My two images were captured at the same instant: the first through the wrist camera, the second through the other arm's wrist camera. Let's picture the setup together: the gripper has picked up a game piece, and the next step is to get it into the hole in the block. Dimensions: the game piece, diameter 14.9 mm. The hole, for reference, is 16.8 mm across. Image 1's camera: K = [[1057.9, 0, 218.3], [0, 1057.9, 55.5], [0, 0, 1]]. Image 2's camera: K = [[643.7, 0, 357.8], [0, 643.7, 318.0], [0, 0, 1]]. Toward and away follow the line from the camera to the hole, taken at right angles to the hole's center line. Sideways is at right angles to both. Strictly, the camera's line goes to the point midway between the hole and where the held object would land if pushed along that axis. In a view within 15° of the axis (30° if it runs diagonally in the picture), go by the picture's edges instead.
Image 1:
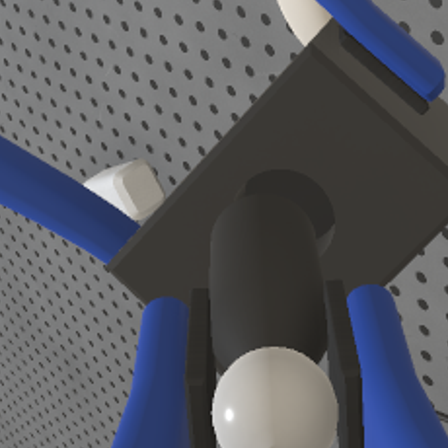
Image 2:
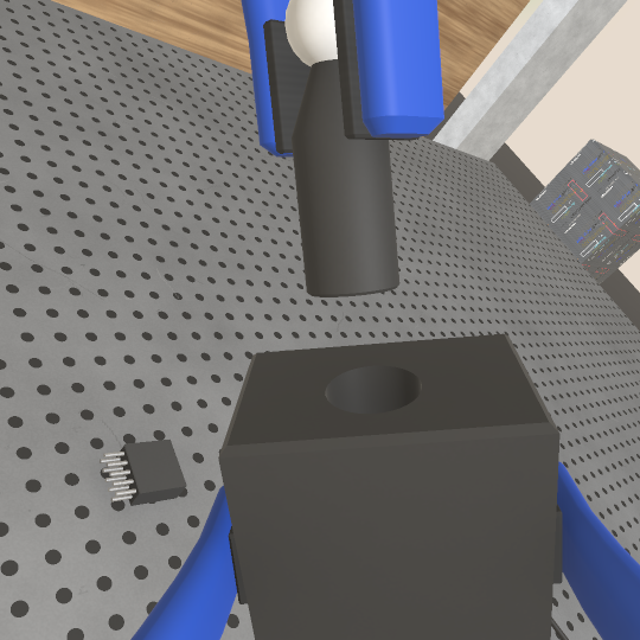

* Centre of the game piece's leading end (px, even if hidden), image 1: (263, 240)
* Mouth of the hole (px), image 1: (282, 220)
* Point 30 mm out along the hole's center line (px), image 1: (252, 284)
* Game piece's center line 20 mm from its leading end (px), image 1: (268, 313)
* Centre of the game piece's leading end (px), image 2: (353, 290)
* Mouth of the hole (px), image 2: (373, 388)
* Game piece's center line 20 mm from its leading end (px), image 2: (342, 162)
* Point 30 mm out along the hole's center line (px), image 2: (359, 219)
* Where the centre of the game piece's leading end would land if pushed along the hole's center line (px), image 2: (363, 394)
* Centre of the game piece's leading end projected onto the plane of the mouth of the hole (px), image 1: (281, 204)

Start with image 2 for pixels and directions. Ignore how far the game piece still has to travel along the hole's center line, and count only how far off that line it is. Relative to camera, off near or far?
Near

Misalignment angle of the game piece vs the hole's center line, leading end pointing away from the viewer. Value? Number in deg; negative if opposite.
-14

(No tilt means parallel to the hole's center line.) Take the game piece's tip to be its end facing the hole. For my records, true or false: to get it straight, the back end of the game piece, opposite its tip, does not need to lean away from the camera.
True

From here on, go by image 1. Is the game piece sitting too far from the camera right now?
No

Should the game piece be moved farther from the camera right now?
Yes
